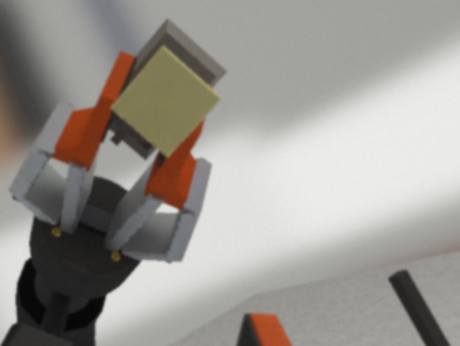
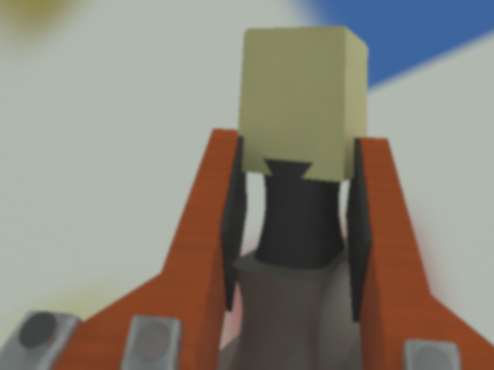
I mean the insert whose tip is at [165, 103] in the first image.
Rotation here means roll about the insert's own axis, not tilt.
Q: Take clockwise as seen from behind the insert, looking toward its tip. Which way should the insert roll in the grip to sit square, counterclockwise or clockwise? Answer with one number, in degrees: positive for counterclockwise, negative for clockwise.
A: -19
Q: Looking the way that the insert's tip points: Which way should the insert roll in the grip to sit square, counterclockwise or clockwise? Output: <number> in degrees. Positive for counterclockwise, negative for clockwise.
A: -19
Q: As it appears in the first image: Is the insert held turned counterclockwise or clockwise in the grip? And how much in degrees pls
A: Clockwise, 19 deg
